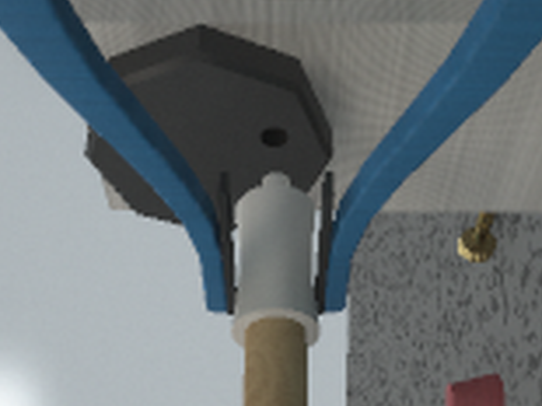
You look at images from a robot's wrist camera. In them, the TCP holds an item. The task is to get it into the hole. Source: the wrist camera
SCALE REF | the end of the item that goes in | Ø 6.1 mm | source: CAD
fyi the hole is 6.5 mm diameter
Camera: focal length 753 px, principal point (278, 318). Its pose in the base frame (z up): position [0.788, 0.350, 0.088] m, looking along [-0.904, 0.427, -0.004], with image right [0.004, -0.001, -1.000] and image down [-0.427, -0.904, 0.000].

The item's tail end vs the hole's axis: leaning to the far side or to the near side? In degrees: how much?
0°
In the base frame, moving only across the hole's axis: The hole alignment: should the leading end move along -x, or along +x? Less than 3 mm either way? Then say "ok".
-x
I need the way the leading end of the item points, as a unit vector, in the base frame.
[-0.13, 0.99, 0.00]
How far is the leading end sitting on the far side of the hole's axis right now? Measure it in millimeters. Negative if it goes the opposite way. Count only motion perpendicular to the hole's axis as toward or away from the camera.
-6.0
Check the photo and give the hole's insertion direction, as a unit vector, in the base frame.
[-0.13, 0.99, 0.00]
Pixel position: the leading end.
(275, 182)
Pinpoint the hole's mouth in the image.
(274, 137)
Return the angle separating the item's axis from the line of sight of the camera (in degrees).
47°
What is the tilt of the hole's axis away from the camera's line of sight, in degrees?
44°
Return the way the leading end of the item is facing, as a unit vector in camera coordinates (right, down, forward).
[0.00, -0.84, 0.54]
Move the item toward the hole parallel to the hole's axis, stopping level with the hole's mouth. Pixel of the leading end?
(275, 117)
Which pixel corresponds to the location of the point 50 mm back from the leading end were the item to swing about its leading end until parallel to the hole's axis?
(275, 393)
